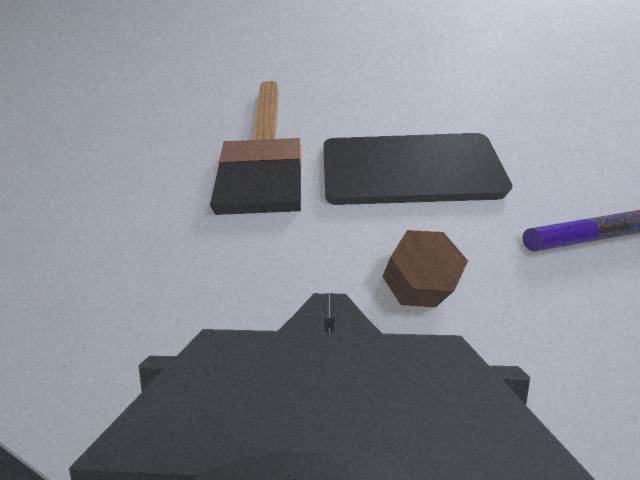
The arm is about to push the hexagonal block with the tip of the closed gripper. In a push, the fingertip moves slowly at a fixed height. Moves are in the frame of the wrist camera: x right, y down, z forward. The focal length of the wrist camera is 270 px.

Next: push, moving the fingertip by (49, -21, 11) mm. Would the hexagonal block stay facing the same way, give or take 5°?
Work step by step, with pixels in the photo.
The push goes from (329, 307) to (413, 266).
In the photo, it goes mostly right.
The center of mass is at (421, 269). Projected to the push's height, it's at (426, 261).
The push's line passes through the center of mass.
Pushing right, through the center of mass, slides it with almost no turn.
Answer: Yes
